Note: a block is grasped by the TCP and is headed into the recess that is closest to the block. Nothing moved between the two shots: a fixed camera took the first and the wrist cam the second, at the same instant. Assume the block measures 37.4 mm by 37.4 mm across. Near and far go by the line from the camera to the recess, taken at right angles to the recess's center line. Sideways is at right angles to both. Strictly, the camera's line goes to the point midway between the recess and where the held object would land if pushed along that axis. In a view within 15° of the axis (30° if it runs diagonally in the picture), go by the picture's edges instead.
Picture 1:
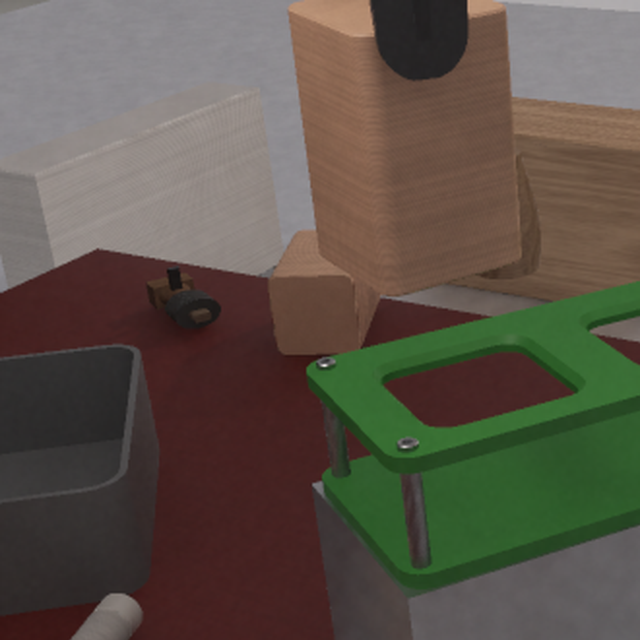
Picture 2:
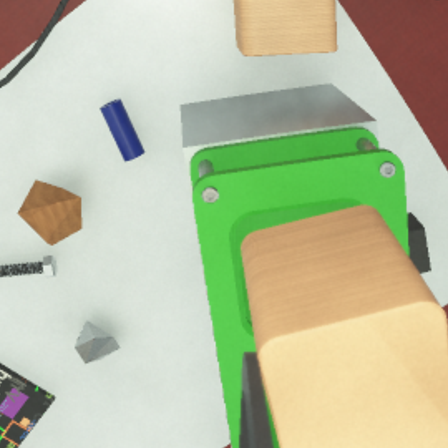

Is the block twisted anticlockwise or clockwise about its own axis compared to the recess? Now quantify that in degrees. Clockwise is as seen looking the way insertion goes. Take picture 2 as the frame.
Anticlockwise, 6.4°
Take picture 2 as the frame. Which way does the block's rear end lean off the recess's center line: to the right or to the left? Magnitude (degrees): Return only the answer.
Left, 1.5°
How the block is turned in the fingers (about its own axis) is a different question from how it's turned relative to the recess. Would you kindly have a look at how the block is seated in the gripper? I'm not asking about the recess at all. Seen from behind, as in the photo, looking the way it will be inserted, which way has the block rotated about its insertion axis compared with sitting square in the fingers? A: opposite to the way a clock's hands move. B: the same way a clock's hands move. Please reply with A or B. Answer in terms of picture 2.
A
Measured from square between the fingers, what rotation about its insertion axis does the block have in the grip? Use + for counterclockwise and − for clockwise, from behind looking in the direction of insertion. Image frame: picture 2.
15.2°
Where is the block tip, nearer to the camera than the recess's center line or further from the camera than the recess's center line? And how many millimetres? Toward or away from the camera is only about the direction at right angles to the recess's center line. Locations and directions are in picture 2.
Nearer, 11.3 mm
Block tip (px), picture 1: (419, 256)
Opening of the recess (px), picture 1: (477, 378)
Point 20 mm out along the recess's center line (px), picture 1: (470, 303)
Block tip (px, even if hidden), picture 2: (321, 281)
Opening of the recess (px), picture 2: (304, 270)
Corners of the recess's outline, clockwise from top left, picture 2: (232, 220), (363, 201), (370, 317), (249, 336)
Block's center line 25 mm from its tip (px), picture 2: (337, 325)
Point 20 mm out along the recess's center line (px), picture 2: (316, 298)
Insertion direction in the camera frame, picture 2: [-0.03, -0.43, 0.90]
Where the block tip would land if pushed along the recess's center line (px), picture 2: (301, 236)
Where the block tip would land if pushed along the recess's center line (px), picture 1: (434, 389)
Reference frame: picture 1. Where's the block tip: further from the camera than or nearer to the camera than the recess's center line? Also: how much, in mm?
Nearer, 4.3 mm
